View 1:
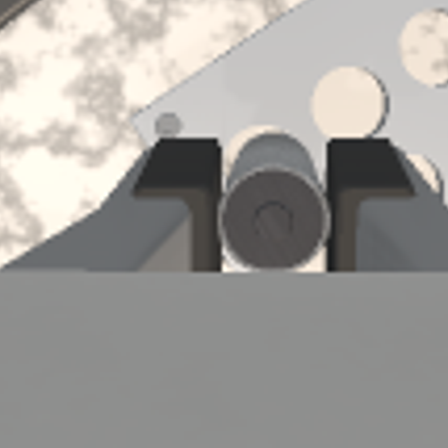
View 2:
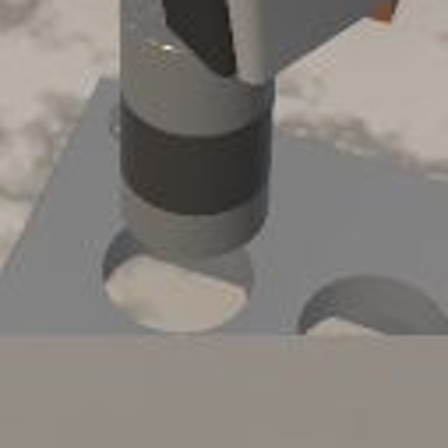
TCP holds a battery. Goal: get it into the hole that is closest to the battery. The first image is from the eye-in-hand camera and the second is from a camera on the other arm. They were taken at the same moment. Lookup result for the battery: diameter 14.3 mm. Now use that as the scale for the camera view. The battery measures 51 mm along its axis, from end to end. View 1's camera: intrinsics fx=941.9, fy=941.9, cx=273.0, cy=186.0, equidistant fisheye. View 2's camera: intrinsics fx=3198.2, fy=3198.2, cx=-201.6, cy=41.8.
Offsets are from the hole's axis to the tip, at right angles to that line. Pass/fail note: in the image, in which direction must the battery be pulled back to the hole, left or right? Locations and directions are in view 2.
Left
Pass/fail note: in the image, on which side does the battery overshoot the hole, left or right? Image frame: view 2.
Right
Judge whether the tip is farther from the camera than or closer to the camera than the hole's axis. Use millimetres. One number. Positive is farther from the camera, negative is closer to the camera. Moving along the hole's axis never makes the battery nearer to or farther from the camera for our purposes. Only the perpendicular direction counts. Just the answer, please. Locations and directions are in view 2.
-0.9
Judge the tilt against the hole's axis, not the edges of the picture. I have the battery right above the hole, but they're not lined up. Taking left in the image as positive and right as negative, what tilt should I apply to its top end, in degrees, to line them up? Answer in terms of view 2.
-3°
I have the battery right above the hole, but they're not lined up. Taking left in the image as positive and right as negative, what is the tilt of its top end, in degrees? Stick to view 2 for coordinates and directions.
3°
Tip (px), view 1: (273, 171)
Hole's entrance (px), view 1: (262, 164)
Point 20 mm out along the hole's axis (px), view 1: (269, 177)
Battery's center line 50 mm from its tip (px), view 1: (273, 220)
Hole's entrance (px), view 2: (178, 271)
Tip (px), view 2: (193, 205)
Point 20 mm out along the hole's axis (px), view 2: (190, 142)
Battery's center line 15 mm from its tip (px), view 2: (196, 97)
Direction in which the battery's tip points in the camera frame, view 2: [0.07, 0.70, 0.71]
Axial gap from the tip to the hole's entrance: 11.8 mm
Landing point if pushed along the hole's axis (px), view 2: (186, 279)
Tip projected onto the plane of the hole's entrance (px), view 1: (269, 163)
